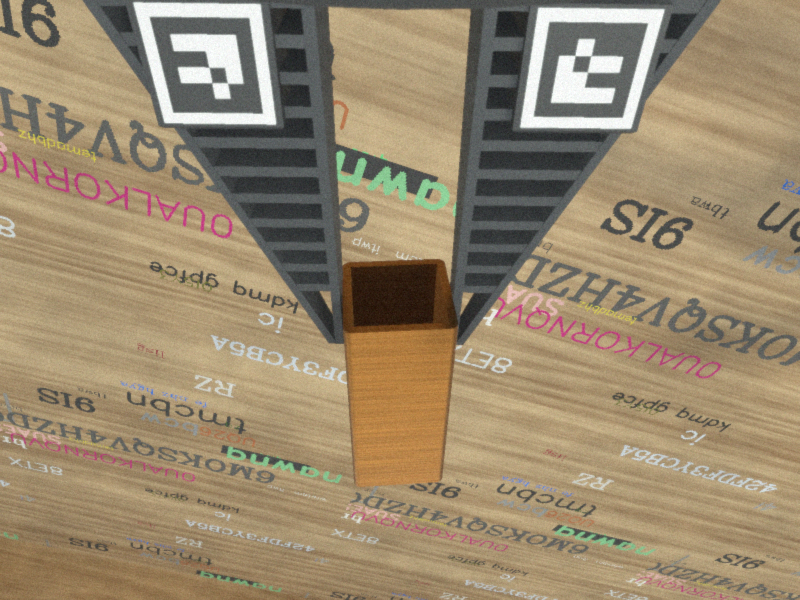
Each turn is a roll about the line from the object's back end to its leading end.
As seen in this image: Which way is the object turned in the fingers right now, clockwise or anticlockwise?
anticlockwise

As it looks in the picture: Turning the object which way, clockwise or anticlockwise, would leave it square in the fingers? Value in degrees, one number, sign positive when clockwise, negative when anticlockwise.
5
